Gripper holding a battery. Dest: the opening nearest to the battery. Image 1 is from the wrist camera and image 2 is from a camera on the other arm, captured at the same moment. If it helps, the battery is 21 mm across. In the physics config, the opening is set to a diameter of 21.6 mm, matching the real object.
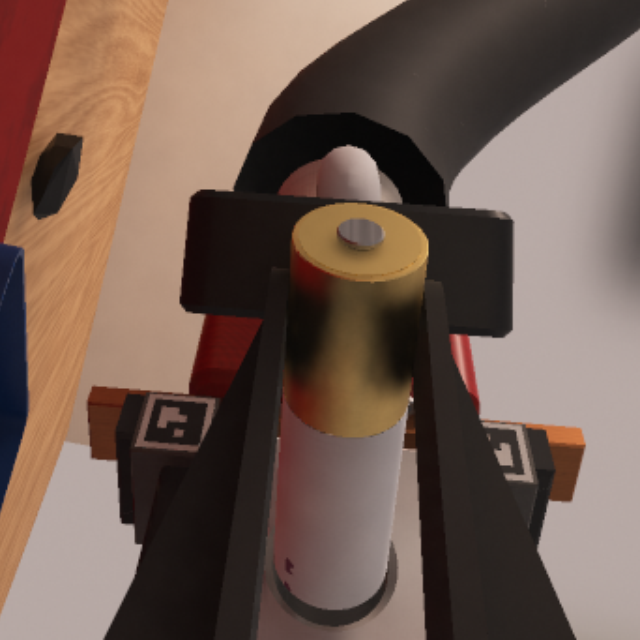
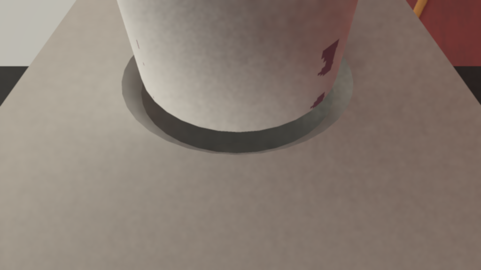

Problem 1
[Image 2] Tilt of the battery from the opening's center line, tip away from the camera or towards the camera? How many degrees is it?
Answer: 7° away
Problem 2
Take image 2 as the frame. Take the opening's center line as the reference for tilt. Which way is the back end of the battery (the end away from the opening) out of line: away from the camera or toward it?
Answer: Toward it
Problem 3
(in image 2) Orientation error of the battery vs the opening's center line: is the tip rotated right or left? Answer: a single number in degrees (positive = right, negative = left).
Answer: 0
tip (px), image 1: (330, 557)
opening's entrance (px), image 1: (330, 560)
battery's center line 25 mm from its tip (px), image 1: (339, 456)
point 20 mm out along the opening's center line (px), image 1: (336, 494)
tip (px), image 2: (239, 57)
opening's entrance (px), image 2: (237, 69)
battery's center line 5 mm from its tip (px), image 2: (238, 17)
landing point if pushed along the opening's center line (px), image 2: (239, 68)
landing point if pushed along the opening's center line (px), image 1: (329, 561)
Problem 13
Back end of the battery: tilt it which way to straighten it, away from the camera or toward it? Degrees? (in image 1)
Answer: Toward the camera, 7°
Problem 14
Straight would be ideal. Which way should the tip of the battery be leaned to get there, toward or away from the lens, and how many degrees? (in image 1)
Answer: Away from the lens, 7°
